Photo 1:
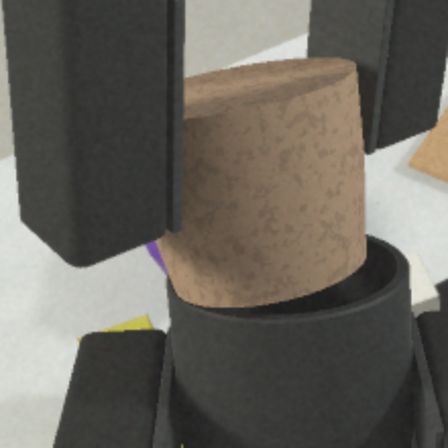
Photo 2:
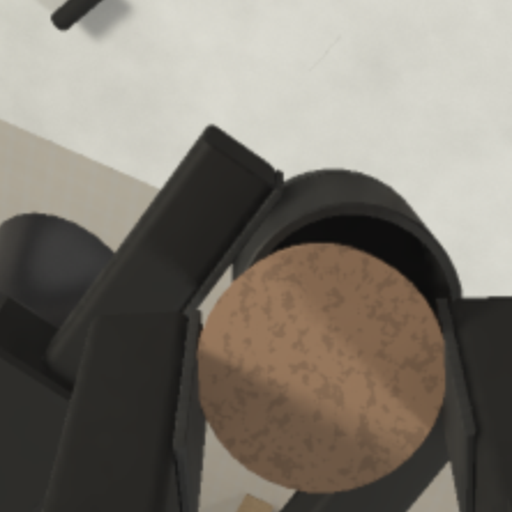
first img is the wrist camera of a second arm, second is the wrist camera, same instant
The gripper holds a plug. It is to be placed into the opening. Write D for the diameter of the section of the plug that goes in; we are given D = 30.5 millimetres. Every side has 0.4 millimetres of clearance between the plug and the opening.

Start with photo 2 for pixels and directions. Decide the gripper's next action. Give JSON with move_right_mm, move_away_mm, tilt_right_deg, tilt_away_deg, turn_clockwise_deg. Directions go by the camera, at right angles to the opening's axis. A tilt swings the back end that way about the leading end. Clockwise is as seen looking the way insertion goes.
{"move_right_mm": 5.2, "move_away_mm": -0.9, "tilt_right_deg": 2, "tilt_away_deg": 7, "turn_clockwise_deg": 0}
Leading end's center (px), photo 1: (270, 268)
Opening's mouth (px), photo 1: (287, 268)
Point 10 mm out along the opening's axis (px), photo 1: (283, 202)
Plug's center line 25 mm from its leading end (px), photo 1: (235, 91)
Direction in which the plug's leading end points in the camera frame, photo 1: [0.17, 0.93, 0.31]
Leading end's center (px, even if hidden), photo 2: (319, 335)
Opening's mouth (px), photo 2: (350, 315)
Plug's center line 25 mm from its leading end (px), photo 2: (321, 369)
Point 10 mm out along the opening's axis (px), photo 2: (357, 334)
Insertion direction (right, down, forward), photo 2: [-0.08, -0.20, 0.98]
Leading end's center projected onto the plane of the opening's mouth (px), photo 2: (318, 331)
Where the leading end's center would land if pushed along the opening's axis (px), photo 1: (271, 282)
